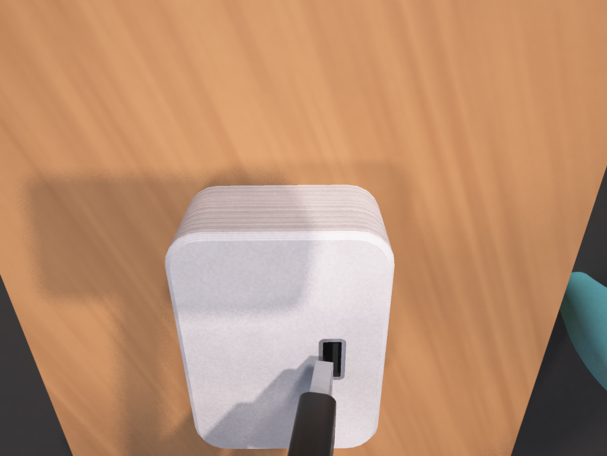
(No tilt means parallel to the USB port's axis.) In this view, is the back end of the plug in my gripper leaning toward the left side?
Yes
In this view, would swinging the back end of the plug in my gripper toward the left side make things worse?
Yes
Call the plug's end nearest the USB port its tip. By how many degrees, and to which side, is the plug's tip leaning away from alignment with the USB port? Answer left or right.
9 degrees, right
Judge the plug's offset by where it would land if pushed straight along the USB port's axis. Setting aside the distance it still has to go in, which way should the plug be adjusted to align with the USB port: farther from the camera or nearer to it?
Nearer
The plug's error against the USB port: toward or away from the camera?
Away
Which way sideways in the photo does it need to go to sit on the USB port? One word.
right
